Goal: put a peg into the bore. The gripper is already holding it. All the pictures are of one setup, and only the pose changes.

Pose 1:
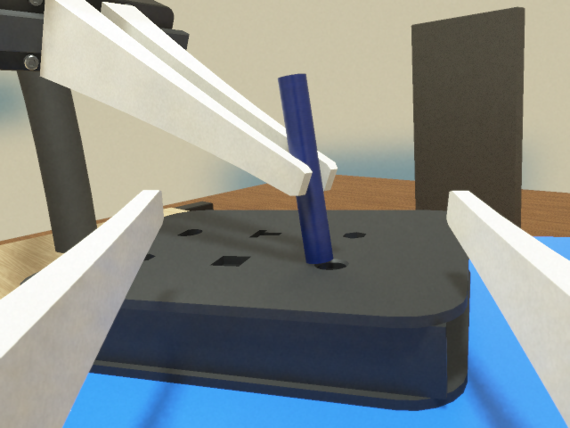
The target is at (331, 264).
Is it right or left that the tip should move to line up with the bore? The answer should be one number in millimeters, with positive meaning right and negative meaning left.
+2.8
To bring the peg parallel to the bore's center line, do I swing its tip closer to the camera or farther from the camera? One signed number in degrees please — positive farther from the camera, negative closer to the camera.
+4

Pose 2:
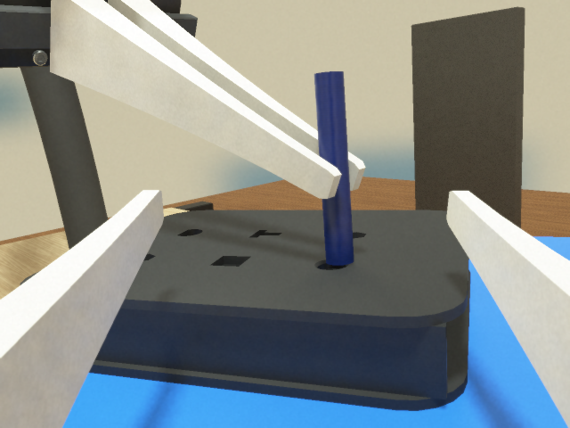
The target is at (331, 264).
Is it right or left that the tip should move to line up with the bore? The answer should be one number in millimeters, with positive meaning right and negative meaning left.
-2.1
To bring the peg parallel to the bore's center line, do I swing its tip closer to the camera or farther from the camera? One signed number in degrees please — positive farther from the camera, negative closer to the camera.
+3

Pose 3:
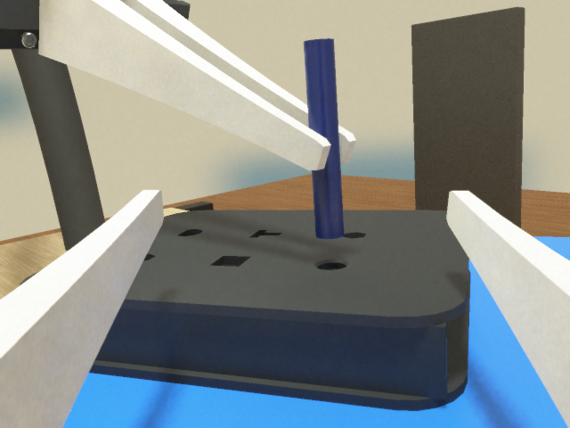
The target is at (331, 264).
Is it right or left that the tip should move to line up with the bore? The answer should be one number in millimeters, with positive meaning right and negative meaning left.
0.0
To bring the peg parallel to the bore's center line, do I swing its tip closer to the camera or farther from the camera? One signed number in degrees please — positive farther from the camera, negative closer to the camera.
0

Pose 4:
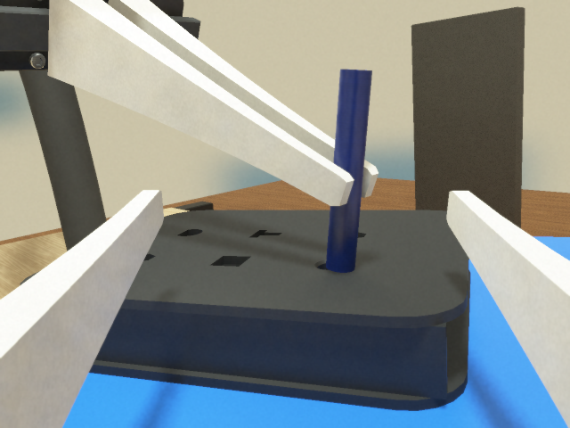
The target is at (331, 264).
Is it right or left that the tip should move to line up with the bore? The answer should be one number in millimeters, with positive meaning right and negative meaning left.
-2.0
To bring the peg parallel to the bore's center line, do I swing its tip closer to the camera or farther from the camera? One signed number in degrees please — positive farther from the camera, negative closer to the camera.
-2

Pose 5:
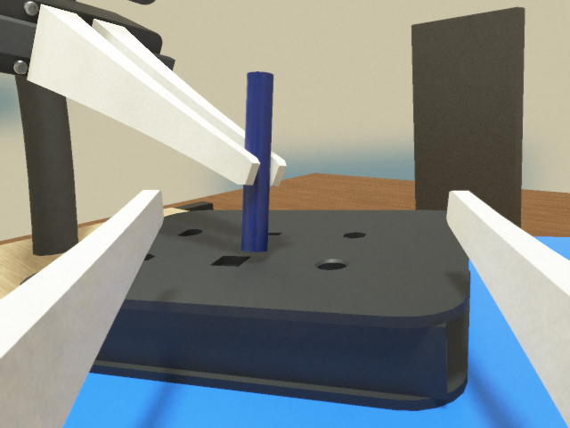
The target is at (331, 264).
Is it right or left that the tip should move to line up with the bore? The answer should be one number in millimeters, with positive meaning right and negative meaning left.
+19.0
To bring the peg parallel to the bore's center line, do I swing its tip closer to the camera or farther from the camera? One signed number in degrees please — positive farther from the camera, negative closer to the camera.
+10

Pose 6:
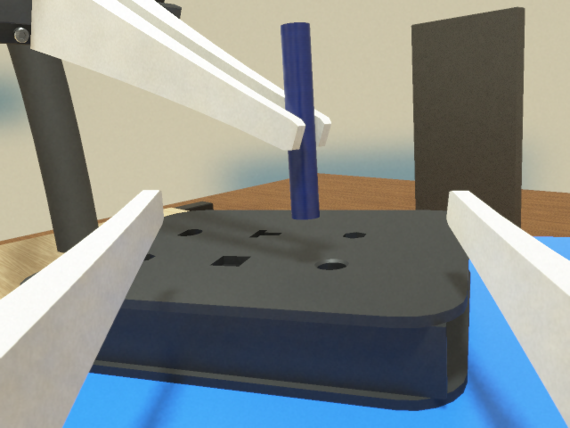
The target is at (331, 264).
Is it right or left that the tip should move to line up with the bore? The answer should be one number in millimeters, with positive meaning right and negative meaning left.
+5.5
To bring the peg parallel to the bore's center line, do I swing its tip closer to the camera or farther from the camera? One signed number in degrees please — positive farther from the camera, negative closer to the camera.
+3

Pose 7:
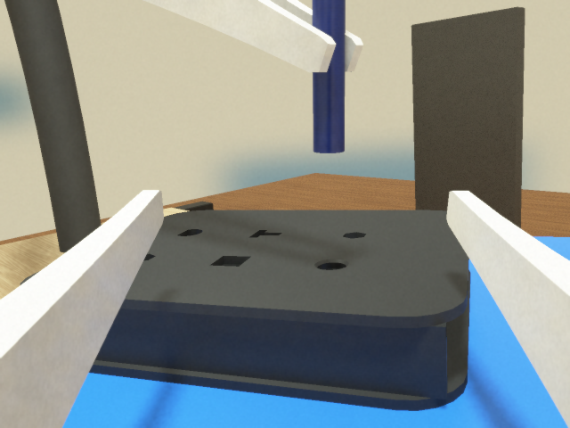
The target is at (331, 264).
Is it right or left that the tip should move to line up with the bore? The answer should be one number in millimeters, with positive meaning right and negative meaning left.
-0.8
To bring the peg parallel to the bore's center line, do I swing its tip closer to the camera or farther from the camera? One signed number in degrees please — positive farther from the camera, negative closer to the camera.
-2

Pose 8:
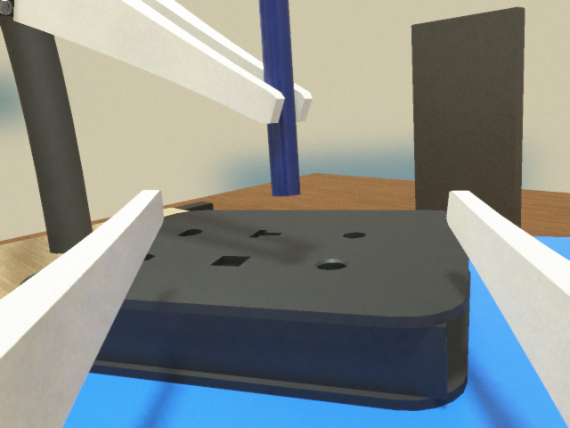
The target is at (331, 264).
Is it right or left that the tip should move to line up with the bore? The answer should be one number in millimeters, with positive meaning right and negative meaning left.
+9.7
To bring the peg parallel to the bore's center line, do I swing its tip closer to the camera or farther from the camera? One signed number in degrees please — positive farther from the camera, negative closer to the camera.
+5
